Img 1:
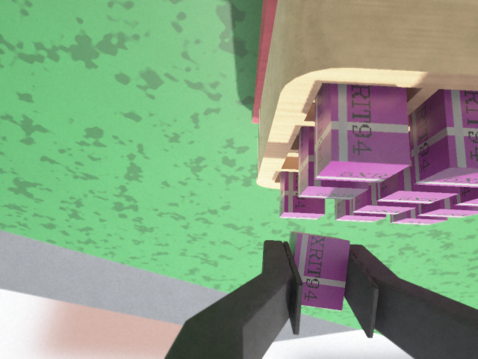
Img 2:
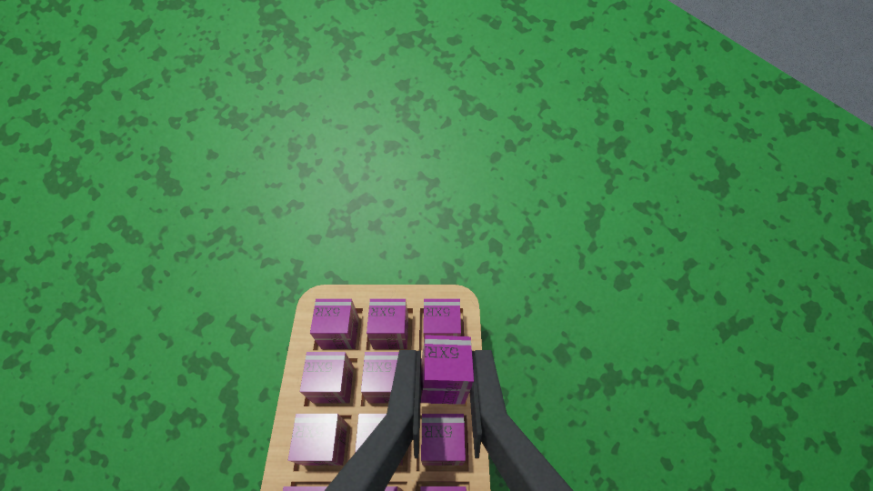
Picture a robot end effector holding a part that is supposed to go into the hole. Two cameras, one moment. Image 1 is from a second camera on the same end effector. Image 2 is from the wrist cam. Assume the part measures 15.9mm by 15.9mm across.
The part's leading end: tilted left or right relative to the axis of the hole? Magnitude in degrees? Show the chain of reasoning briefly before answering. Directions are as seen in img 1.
Leading end at (318, 235)
20 mm back along its center line: (310, 298)
If it were straight, that would be at (318, 300)
The difference has a component of 7.7 px left
At about 3.27 px/mm, that's 7.7 / 3.27 = 2.4 mm
Its tail end leans asin(2.4 / 20) = 7° that way, so its leading end points right
Answer: 7° right

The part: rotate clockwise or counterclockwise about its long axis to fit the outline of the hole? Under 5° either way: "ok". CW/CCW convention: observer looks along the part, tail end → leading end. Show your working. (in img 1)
Across its leading end, its midline runs from (293, 231) to (342, 238)
Matched to the hole, that would run from (293, 231) to (342, 238)
So it's rolled about 0°
Answer: ok

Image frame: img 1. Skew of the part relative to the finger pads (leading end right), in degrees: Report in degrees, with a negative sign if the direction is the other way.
5

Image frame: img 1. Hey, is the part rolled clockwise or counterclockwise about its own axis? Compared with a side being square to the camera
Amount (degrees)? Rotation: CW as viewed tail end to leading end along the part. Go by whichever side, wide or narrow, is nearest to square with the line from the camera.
12° clockwise

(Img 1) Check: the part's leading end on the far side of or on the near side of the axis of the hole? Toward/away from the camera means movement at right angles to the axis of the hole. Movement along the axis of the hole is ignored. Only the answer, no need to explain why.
Near side

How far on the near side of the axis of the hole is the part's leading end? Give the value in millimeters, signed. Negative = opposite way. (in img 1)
6.7

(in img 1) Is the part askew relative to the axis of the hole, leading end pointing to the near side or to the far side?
Near side

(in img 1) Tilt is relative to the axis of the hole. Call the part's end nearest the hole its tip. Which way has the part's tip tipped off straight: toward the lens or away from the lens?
Toward the lens, by 7°.

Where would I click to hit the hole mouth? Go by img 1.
(313, 162)

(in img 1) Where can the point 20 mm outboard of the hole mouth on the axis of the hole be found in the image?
(313, 219)

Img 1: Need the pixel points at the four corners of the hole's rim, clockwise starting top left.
(288, 152), (351, 155), (334, 171), (280, 168)

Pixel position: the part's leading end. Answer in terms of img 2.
(442, 382)

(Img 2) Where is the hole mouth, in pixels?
(442, 381)

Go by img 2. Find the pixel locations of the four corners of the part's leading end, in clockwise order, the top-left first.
(421, 361), (462, 362), (464, 404), (420, 403)

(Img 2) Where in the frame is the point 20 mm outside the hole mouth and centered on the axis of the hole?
(442, 368)

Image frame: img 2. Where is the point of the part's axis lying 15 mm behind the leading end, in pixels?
(446, 364)

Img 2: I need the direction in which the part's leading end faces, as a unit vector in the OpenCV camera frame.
[-0.09, 0.65, 0.75]

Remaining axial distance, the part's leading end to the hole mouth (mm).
26.1 mm

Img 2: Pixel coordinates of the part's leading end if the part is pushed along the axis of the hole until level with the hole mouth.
(441, 398)

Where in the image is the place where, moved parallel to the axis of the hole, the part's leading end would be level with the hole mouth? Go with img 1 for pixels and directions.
(318, 157)
